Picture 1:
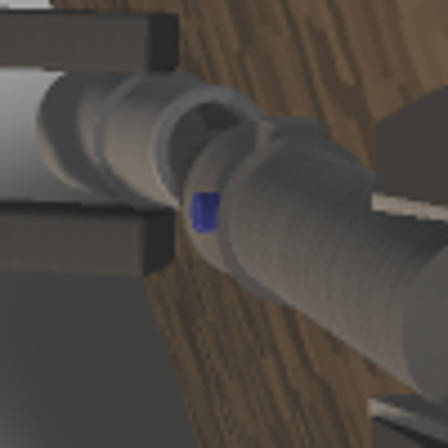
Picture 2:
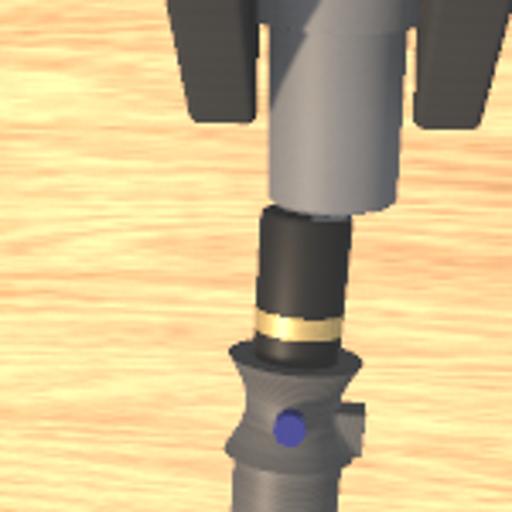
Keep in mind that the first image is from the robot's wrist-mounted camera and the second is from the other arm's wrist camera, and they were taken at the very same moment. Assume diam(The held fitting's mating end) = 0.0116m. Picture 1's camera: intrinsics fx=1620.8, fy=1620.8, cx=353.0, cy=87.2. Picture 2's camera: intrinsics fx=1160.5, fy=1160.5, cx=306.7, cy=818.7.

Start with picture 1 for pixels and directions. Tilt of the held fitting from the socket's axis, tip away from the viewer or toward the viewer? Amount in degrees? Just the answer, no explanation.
4.0 degrees away
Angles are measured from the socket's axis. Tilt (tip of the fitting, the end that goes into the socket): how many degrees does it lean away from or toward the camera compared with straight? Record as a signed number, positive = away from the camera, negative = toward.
4.0°
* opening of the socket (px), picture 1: (213, 150)
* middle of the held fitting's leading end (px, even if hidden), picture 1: (217, 176)
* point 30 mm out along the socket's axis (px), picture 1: (319, 171)
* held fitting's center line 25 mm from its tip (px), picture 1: (284, 212)
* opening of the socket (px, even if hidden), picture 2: (332, 199)
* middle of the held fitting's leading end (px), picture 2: (307, 212)
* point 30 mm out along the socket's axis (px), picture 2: (324, 436)
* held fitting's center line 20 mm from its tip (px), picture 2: (294, 378)
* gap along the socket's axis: 1.6 mm
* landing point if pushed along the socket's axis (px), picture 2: (307, 198)
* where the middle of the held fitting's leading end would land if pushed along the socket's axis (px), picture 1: (212, 175)
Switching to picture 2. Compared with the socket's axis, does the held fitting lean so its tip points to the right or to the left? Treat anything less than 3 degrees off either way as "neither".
right
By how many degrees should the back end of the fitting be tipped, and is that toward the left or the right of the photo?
3.8°, toward the right.
